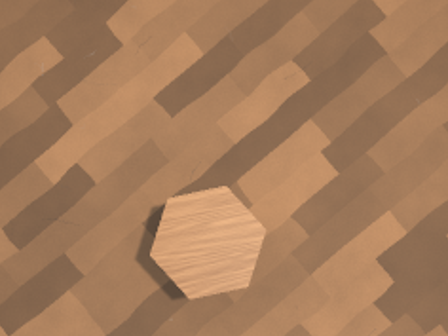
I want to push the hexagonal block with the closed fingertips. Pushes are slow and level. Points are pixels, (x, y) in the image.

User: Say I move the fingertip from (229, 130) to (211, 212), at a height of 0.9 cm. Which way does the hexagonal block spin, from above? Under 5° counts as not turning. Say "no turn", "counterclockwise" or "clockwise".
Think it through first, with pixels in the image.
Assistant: In the image, it goes mostly down.
The center of mass is at (205, 244).
The push's line passes through the center of mass.
Pushing down, through the center of mass, slides it with almost no turn.
Answer: no turn
